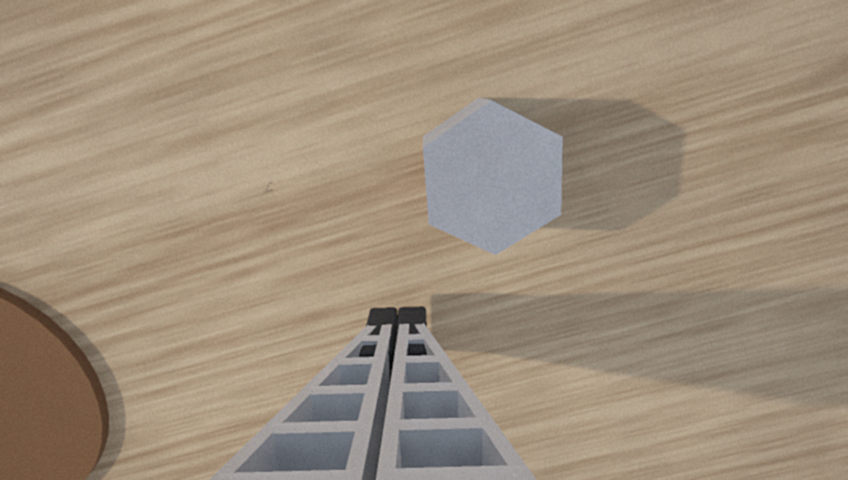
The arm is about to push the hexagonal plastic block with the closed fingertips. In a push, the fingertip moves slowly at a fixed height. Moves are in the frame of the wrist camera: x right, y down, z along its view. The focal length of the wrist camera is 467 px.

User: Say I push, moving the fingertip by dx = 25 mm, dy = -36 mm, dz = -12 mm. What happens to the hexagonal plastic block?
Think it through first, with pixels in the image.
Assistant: The push goes from (399, 336) to (485, 220).
In the image, it goes mostly up.
The center of mass is at (486, 172).
The push's line passes right of the center of mass.
Pushing up, right of the center of mass, turns it counterclockwise.
Answer: It slides, and turns counterclockwise by about 30° (seen from above).

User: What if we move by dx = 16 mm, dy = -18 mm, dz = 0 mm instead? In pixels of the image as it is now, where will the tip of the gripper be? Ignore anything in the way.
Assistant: (451, 279)
